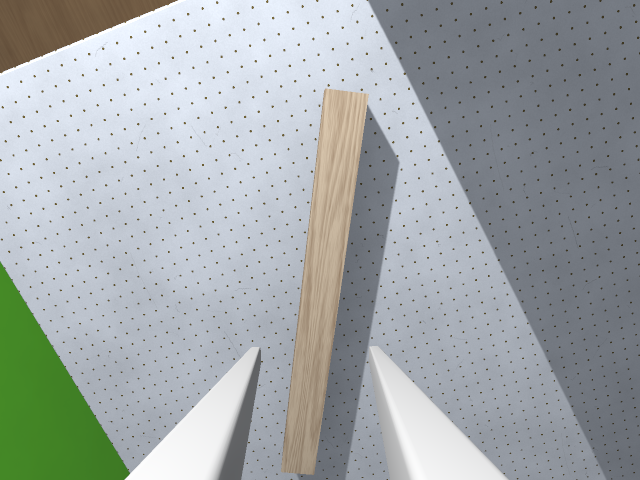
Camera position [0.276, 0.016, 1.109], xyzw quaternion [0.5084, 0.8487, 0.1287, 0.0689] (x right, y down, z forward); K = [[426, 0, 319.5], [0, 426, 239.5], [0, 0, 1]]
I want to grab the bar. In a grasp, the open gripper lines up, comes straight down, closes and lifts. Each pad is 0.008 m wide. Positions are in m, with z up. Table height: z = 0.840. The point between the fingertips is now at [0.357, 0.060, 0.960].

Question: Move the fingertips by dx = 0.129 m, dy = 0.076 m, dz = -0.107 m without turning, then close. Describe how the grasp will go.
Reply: A finger hits the bar on the way in.

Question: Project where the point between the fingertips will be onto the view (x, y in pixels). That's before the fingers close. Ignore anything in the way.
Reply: [322, 452]

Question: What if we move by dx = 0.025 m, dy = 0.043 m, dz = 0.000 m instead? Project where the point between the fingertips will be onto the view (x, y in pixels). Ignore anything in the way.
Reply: [376, 439]

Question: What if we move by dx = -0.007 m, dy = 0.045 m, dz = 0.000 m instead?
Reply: [421, 385]
